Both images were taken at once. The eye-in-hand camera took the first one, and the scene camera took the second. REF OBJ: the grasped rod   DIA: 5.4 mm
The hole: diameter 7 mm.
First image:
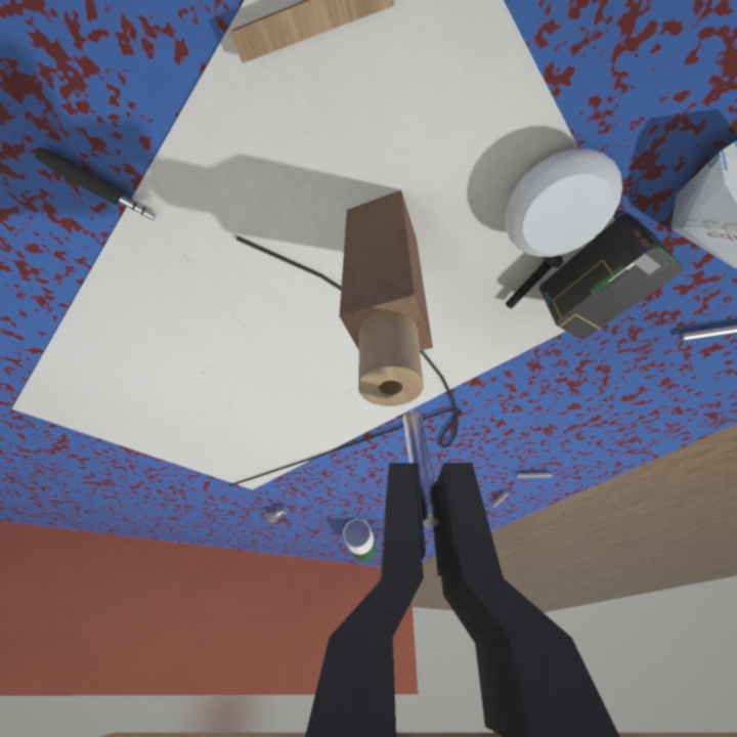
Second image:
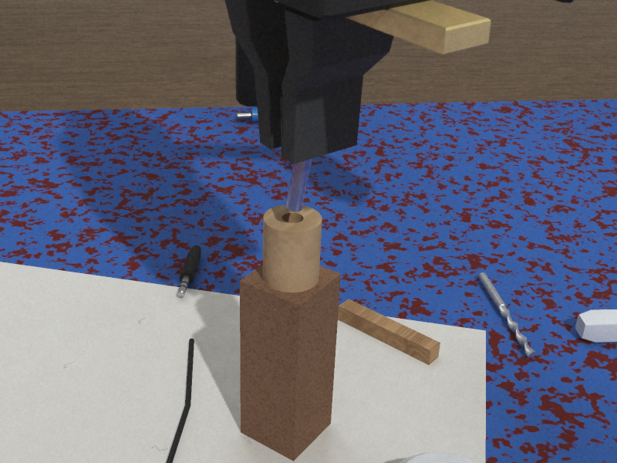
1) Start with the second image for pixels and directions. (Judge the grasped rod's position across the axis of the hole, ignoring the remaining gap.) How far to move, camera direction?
7.3 mm away from the camera.
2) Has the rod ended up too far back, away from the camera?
No
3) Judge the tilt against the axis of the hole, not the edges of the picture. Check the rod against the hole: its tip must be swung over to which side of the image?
Right
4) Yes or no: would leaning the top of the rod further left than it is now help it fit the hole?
yes
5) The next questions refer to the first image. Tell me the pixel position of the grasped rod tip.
(412, 415)
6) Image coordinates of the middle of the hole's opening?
(390, 387)
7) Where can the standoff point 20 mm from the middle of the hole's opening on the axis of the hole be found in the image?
(393, 449)
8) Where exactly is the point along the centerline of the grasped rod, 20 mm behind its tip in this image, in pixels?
(422, 475)
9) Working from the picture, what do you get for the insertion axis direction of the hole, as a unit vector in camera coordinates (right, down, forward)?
[0.00, -0.76, 0.65]
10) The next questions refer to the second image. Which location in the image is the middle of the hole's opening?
(292, 217)
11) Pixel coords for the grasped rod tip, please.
(293, 209)
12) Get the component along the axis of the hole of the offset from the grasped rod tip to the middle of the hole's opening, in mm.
6.9
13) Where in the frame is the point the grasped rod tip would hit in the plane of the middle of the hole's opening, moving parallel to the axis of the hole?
(292, 228)
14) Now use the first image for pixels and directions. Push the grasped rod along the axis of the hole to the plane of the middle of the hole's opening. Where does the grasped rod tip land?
(410, 396)
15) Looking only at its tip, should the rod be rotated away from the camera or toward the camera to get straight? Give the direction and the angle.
Toward the camera, 8.6°
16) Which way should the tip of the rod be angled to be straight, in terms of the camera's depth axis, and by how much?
Toward the camera, 8.6°
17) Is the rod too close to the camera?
No.
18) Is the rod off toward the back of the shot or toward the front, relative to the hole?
Toward the back
